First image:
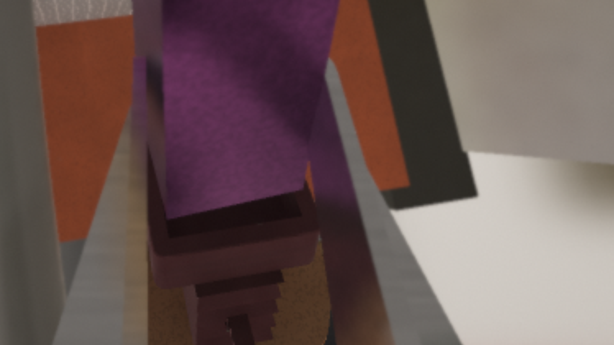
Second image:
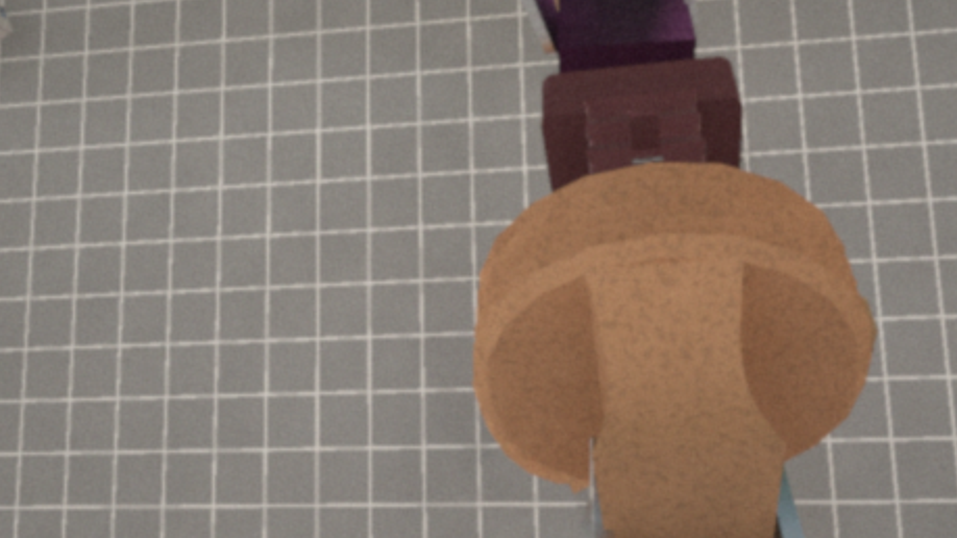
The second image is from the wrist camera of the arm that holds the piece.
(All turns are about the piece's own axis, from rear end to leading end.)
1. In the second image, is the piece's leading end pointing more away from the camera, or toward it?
away

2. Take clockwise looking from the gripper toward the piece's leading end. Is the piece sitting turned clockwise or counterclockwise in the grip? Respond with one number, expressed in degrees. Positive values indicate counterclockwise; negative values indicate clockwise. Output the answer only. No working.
5.7
